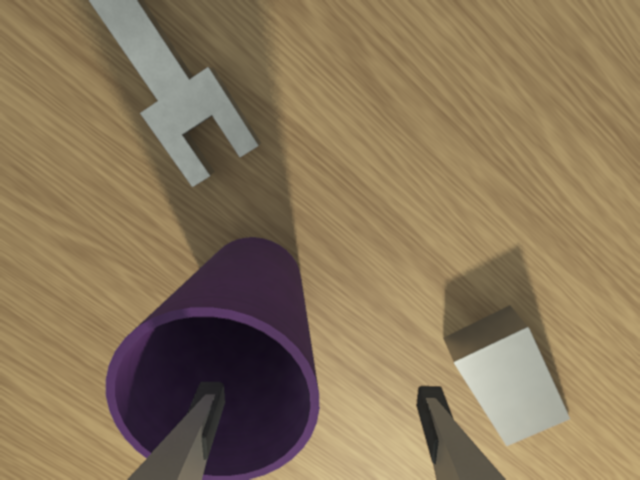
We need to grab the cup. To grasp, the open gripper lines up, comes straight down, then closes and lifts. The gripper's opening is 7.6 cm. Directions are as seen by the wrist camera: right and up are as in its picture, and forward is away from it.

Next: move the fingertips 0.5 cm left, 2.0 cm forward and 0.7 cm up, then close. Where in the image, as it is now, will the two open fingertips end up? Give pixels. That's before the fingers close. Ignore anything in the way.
(222, 361) and (395, 364)

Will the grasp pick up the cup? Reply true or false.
true
